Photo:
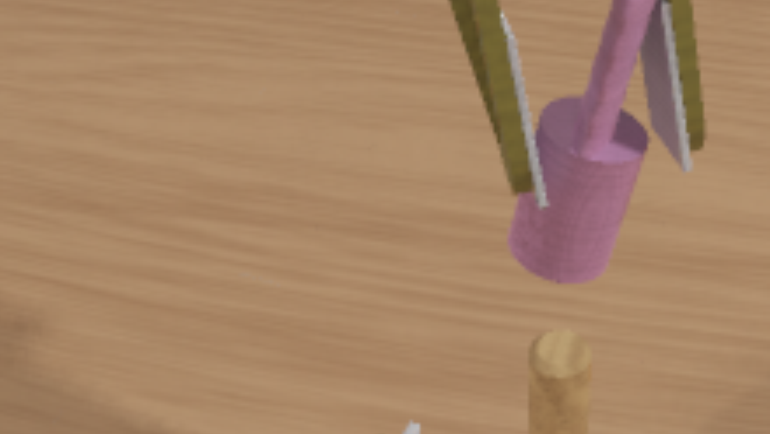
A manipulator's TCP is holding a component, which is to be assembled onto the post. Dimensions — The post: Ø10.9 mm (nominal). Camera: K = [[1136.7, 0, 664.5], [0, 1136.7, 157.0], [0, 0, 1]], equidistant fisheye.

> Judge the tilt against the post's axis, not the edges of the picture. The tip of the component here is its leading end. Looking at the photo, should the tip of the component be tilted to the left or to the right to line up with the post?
To the right.
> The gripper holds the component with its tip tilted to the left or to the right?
The tip is tilted to the left.
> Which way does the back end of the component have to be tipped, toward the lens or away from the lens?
Toward the lens
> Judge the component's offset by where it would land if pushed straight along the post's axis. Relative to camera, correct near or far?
Near
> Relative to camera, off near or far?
Far
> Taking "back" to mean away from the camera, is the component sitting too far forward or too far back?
too far back
